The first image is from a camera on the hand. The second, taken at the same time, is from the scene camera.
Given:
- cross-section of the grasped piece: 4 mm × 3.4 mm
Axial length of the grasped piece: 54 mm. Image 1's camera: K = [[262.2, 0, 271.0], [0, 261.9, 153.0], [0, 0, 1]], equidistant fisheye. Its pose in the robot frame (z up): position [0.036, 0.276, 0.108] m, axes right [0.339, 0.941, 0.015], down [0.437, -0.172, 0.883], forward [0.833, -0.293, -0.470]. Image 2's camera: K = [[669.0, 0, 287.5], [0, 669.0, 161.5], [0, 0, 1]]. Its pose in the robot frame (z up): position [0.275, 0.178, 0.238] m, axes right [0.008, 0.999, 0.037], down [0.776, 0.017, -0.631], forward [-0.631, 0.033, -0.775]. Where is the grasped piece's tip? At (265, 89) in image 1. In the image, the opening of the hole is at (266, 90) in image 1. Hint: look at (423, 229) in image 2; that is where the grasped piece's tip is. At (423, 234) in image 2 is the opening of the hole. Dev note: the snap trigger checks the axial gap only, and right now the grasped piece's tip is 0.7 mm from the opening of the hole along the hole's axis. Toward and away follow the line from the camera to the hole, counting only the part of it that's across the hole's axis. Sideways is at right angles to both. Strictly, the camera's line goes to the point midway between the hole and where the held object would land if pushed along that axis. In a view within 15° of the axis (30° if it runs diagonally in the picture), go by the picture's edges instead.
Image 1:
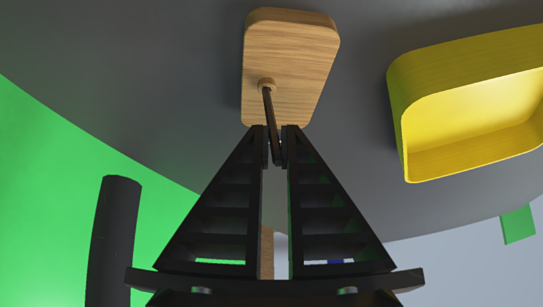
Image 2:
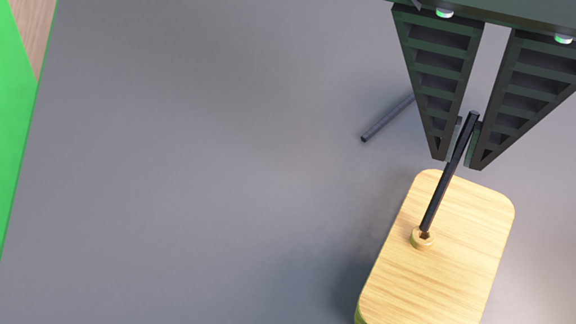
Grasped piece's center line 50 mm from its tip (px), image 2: (470, 122)
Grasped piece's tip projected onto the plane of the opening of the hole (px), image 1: (265, 88)
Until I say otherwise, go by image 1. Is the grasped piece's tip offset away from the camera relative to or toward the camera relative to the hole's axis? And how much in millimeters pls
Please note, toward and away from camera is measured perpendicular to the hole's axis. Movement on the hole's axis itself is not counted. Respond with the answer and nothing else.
Toward, 1.5 mm
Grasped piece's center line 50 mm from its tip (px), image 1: (276, 155)
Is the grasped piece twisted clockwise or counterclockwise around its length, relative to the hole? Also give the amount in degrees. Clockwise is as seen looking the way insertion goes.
Hard to tell from this view: probably between 5° clockwise and 24° counterclockwise. A closer look or another angle would help.
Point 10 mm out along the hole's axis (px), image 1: (266, 105)
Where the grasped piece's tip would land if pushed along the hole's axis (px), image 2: (422, 230)
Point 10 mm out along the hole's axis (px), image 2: (428, 219)
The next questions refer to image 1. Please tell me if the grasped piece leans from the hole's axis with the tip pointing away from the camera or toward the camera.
Away
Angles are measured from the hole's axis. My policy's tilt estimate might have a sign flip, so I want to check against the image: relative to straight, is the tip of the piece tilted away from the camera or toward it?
The tip is tilted away from the camera.
